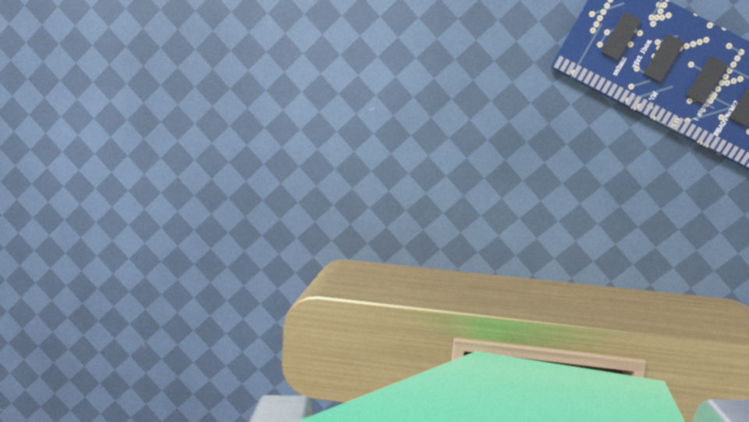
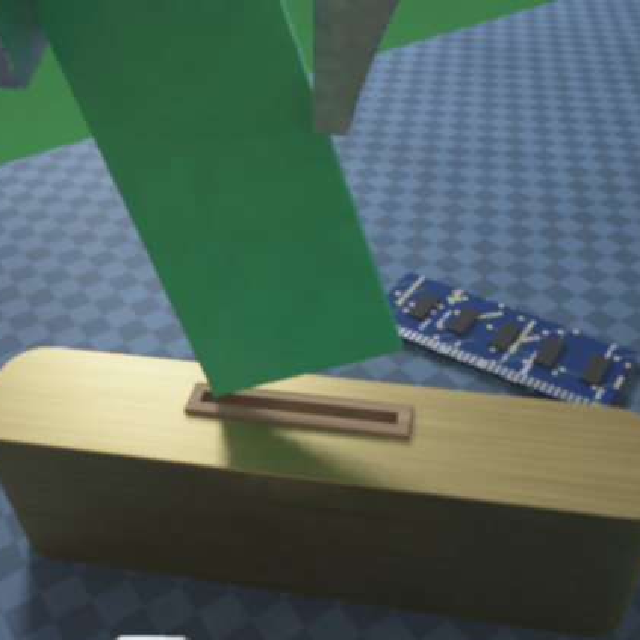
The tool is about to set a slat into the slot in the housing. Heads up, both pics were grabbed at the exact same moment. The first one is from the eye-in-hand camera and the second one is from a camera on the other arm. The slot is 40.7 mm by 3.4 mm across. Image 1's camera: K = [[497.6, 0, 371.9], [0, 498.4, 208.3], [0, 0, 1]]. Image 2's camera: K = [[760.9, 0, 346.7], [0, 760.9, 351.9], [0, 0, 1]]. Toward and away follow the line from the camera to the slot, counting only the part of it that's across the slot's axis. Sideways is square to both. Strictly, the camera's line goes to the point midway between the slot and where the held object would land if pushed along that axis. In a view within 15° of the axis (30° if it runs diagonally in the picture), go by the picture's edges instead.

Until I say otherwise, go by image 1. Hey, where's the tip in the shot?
(562, 371)
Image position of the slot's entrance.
(546, 367)
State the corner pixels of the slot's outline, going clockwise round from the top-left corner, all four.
(463, 351), (634, 371), (632, 384), (462, 363)
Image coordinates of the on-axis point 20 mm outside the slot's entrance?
(569, 410)
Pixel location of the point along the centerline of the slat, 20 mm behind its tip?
(551, 385)
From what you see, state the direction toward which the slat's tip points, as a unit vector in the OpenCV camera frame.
[0.44, 0.15, 0.88]
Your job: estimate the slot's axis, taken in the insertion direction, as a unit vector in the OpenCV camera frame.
[0.11, -0.13, 0.98]
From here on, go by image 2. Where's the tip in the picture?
(306, 372)
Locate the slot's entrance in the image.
(298, 406)
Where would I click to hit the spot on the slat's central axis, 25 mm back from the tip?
(259, 256)
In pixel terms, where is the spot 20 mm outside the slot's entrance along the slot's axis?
(292, 331)
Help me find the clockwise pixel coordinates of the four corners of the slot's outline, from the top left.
(204, 390), (398, 412), (396, 424), (199, 401)
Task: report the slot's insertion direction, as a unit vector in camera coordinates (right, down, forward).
[0.01, 0.75, 0.66]
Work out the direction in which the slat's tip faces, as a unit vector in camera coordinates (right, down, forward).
[0.33, 0.87, 0.37]
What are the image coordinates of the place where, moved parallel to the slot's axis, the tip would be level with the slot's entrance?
(308, 398)
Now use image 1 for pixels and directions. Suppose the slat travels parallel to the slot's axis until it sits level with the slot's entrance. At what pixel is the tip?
(554, 357)
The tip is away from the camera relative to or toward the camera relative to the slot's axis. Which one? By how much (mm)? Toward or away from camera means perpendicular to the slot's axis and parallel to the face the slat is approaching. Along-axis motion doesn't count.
Toward, 1.4 mm
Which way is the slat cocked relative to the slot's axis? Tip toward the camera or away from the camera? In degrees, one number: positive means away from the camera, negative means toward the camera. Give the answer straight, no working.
24
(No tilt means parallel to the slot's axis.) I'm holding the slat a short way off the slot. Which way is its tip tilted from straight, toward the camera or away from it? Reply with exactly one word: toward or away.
away
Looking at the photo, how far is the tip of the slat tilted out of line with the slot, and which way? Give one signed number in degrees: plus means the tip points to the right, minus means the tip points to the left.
10°
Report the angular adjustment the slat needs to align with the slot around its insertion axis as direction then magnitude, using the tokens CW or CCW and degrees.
CW 3
